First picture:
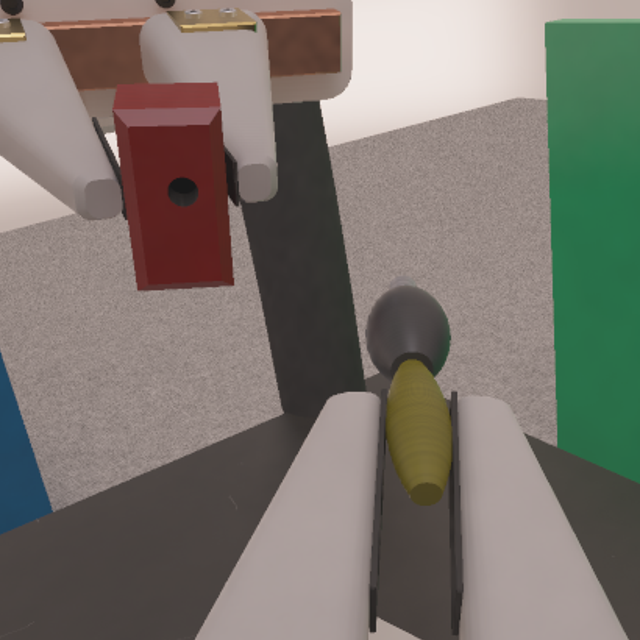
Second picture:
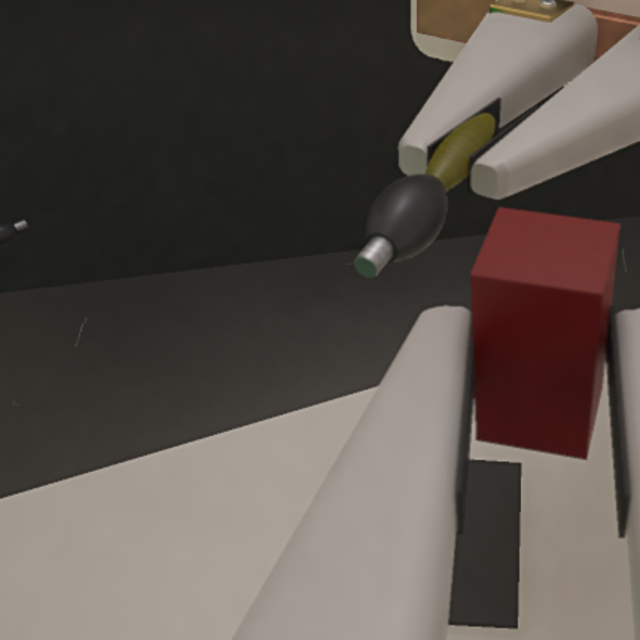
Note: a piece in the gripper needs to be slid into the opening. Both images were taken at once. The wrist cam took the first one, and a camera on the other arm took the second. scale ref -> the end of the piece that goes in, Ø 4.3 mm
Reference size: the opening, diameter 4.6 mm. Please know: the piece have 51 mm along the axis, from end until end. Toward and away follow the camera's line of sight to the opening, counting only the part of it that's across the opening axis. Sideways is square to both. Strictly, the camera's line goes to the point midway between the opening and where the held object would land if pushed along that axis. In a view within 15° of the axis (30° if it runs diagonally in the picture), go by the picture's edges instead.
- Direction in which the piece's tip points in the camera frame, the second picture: [-0.36, 0.64, -0.68]
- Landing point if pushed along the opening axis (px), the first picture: (388,256)
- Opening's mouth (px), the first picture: (183,192)
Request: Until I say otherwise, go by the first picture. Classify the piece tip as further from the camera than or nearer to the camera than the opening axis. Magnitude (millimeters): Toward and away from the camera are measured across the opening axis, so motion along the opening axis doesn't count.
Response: Further, 18.4 mm
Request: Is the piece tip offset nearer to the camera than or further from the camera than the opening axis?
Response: Further
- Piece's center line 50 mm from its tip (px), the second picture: (485,123)
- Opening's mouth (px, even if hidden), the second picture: (549,279)
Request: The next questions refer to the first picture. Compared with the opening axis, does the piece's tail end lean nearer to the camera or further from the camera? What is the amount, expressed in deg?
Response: Nearer, 1 degree
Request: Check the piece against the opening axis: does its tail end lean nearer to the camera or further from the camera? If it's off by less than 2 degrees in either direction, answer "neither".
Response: neither
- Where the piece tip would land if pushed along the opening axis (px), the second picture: (339,313)
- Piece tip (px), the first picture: (402,287)
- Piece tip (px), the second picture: (365,267)
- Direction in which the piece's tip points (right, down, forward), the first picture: [-0.05, -0.56, 0.83]
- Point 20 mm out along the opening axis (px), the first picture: (183,245)
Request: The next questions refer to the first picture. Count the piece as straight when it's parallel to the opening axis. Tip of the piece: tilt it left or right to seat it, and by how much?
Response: Left by 8°
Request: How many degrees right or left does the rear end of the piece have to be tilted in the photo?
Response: 8° right.
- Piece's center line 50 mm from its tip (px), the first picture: (425,488)
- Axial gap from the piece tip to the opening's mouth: 11.6 mm
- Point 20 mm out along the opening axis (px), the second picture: (575,199)
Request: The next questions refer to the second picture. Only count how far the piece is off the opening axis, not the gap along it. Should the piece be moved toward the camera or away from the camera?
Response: toward the camera
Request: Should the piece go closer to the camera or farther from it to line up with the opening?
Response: Closer
